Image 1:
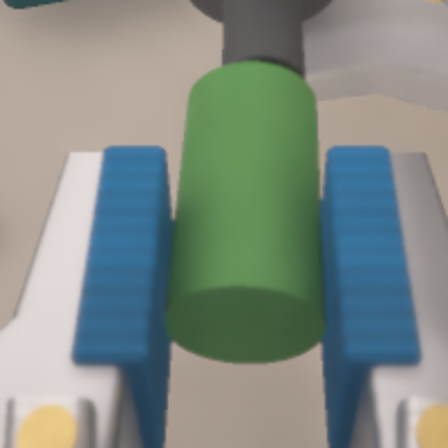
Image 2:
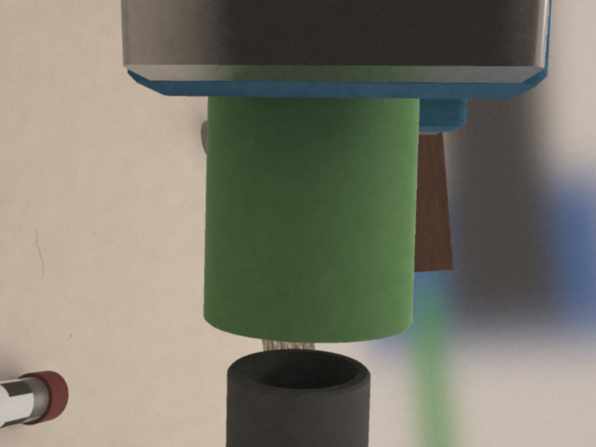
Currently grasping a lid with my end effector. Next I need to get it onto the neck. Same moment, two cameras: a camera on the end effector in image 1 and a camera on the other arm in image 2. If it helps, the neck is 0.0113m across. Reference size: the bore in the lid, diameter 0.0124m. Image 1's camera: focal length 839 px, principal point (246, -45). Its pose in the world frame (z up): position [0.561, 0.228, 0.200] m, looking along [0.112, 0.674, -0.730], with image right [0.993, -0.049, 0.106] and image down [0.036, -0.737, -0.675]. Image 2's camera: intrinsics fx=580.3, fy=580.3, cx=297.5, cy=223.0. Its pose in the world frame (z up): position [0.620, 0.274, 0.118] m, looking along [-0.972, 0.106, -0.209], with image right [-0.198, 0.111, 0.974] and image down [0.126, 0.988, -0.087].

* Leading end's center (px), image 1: (252, 104)
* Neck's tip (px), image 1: (263, 85)
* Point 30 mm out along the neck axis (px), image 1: (268, 301)
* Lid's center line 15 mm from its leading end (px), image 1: (248, 205)
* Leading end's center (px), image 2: (307, 319)
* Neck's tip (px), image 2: (298, 368)
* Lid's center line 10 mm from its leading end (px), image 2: (310, 196)
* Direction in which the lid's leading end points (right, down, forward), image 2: [-0.03, 1.00, 0.04]
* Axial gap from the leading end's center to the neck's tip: 3.6 mm
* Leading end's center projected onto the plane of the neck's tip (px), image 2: (306, 362)
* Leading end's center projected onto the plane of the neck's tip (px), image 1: (252, 82)
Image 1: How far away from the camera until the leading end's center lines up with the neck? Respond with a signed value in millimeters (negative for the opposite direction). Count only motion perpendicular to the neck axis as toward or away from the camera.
0.5
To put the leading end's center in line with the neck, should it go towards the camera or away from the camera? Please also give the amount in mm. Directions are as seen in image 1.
0.5 mm away
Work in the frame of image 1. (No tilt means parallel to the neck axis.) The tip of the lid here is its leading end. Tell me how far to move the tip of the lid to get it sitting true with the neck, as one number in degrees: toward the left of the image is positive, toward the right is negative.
2°
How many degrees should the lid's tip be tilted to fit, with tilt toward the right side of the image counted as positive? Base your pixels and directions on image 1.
-2°
